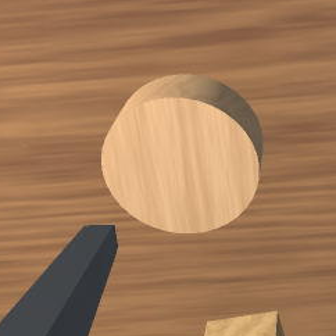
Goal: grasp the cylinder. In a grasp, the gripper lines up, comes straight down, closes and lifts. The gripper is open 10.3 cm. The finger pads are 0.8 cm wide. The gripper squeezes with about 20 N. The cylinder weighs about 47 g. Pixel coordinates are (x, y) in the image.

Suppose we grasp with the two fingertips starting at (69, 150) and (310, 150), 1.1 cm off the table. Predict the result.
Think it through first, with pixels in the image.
Way in: clear.
The fingers overlap it by 1.3 cm from their tips.
Width at the pads: 6.4 cm
Once gripped, the pads press on it head-on.
Weight: about 47 g
Center of mass: (185, 154), 0.2 cm horizontally from the middle of where it's gripped
The pads can hold that.
Answer: It's held firmly, and lifts cleanly.
